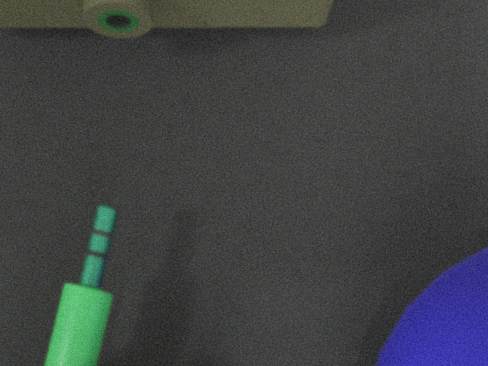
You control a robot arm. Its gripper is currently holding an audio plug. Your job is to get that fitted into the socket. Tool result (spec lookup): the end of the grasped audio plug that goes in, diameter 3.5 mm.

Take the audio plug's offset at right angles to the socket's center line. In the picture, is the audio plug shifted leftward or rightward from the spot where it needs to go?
It's shifted leftward.

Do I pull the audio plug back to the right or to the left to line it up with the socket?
right

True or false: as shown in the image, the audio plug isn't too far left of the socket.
False

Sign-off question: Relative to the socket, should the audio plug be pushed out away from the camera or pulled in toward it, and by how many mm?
In toward the camera, 2 mm

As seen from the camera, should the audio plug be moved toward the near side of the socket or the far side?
near

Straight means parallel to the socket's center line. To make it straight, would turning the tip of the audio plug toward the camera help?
No

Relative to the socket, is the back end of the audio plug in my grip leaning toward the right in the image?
No

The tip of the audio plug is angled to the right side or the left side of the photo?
It is angled to the right side.

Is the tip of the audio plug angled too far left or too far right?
Too far right
